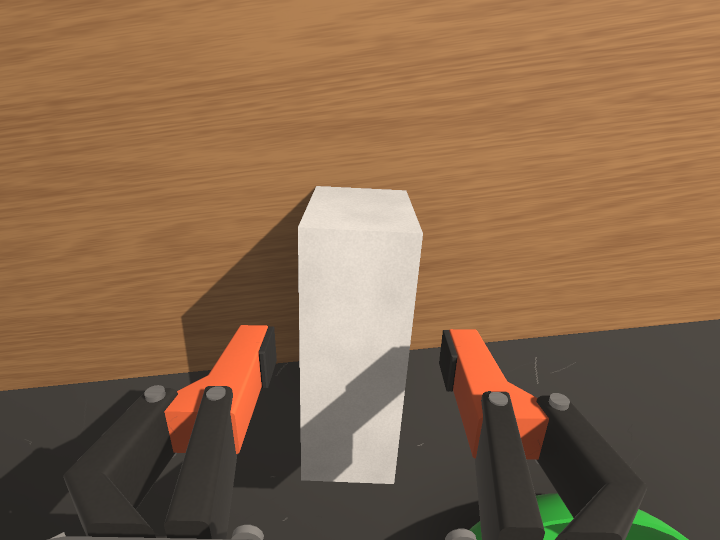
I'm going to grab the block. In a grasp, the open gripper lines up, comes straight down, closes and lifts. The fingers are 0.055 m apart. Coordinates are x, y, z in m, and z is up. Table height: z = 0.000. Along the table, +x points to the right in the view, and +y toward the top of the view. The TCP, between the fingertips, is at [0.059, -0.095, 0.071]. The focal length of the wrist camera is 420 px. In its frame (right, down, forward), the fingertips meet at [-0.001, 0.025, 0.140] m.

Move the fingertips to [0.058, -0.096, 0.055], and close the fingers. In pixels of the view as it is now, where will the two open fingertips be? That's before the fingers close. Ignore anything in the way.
[282, 321] and [431, 324]

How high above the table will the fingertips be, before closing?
0.055 m

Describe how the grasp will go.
It's held firmly, and lifts cleanly.

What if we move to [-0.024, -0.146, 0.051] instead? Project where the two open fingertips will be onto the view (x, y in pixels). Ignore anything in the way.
[102, 415] and [230, 417]

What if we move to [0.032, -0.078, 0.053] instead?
[207, 274] and [360, 277]

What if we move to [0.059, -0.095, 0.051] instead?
[286, 312] and [431, 315]

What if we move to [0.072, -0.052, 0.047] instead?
[316, 199] and [476, 202]
